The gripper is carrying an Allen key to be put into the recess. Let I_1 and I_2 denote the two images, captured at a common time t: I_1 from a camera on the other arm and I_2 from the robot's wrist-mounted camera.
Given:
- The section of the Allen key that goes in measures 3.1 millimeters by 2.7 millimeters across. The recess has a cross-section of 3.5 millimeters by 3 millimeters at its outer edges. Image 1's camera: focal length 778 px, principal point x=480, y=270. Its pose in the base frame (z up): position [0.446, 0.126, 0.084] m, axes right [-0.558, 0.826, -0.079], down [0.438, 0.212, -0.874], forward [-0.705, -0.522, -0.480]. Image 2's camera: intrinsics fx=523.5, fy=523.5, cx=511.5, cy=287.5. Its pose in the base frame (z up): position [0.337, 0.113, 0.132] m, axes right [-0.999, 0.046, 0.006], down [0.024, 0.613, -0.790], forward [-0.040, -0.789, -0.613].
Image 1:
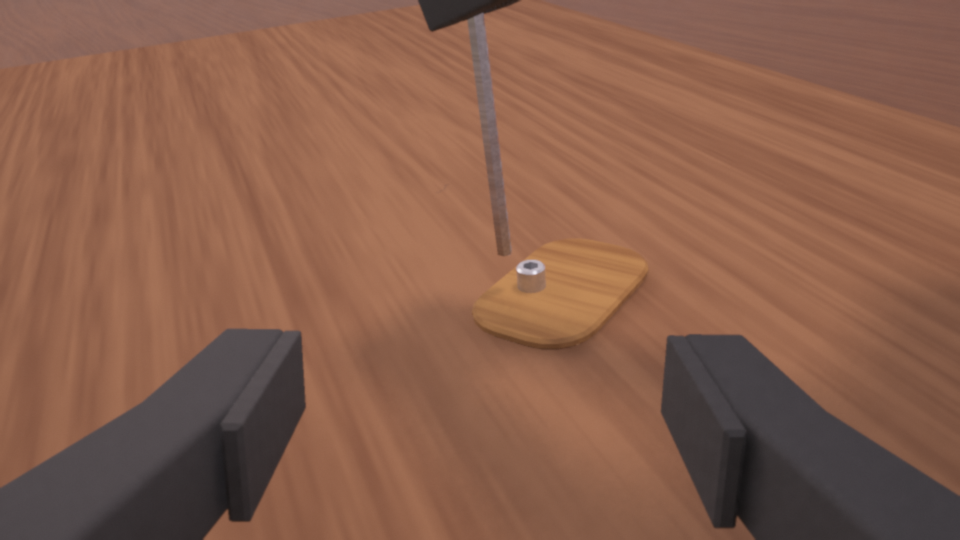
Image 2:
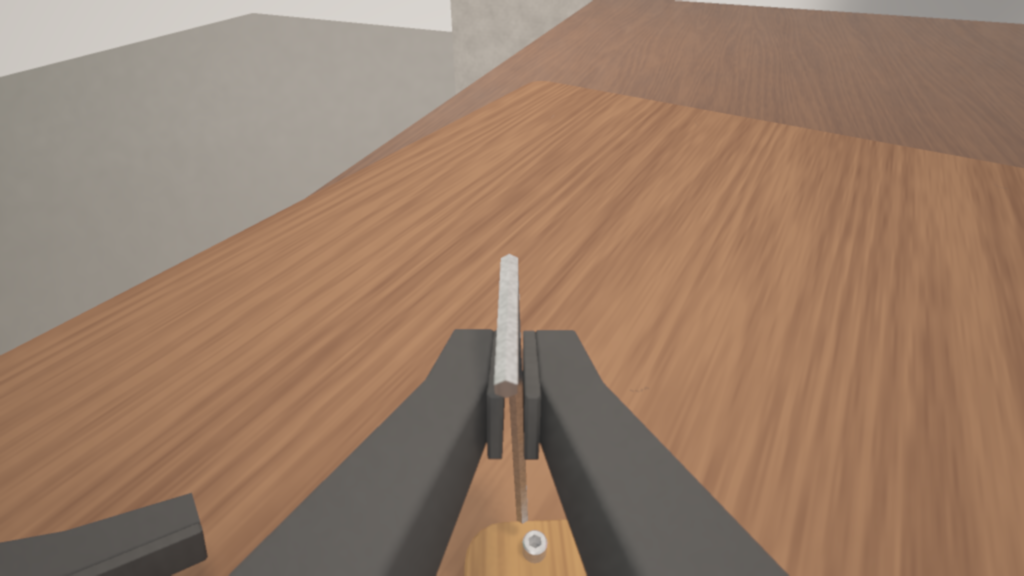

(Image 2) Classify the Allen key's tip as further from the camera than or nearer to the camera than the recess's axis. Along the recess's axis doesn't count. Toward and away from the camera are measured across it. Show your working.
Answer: Image 2: leading end at x=522, y=518, recess at x=535, y=541
Image 1: leading end at x=504, y=253, recess at x=530, y=265
Let g be the gap along the axis, d the offset away from image 2's camera, and s the offset to the right in image 2
s ≈ -3.3 mm
In image 2 it looks 4.8 mm out along the axis: 0.45 g + 0.89 d + 0.02 s = 4.8
In image 1 it looks 2.8 mm out along the axis: 0.88 g + 0.3 d + 0.37 s = 2.8
Solving: g = 3.3 mm, d = 3.8 mm
Final answer: Further

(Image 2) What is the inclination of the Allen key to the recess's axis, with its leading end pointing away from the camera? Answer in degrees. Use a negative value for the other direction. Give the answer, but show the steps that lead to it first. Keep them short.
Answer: Leading end at x=522, y=518
50 mm back along its center line: x=514, y=371
If it were straight, that would be at x=527, y=376
The difference has a component of 3.8 px further from the camera
At about 4.03 px/mm, that's 3.8 / 4.03 = 0.9 mm
Its upper end leans asin(0.9 / 50) = 1° that way, so its leading end points nearer to the camera
Final answer: -1

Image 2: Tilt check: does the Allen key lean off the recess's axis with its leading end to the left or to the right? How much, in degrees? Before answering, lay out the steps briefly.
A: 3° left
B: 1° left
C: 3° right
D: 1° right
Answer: Leading end at x=522, y=518
50 mm back along its center line: x=514, y=371
If it were straight, that would be at x=527, y=376
The difference has a component of 12.6 px to the left
At about 5.43 px/mm, that's 12.6 / 5.43 = 2.3 mm
Its upper end leans asin(2.3 / 50) = 3° that way, so its leading end points to the right
Final answer: C

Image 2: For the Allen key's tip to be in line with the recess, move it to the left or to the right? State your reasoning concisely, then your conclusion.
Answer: Leading end at x=522, y=518, recess at x=535, y=541
Gap along the axis ≈ 3.3 mm
Pushed straight in, it lands at x=522, y=524
Its miss has a component of 13.8 px to the left
Scale that way ≈ 4.13 px/mm
Offset = 13.8 / 4.13 = 3.3 mm
Final answer: Right
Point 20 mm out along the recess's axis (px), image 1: x=525, y=174
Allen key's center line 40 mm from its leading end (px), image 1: x=480, y=56
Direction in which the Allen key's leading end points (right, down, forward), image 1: [0.12, 0.86, 0.50]
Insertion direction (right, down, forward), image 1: [0.08, 0.87, 0.48]
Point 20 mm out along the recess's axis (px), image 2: x=538, y=495
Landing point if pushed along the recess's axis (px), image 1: x=505, y=267

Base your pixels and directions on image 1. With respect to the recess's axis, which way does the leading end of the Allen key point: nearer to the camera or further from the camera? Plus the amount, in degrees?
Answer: Further, 1°

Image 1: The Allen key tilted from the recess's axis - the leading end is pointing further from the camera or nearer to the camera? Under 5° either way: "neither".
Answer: neither
